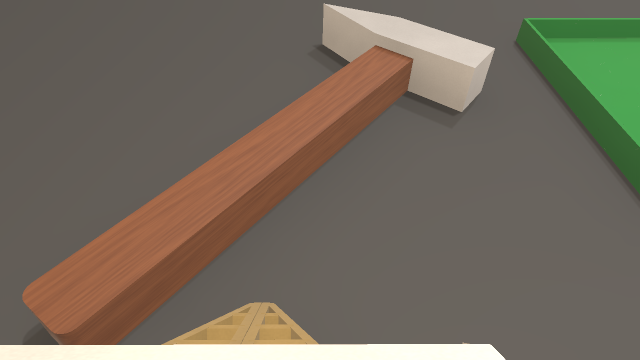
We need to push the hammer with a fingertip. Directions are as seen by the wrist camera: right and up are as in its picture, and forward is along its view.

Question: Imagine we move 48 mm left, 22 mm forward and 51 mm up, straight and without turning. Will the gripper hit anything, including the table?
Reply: Yes.

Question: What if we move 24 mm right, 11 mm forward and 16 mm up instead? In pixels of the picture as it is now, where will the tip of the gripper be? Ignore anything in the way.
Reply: (327, 262)
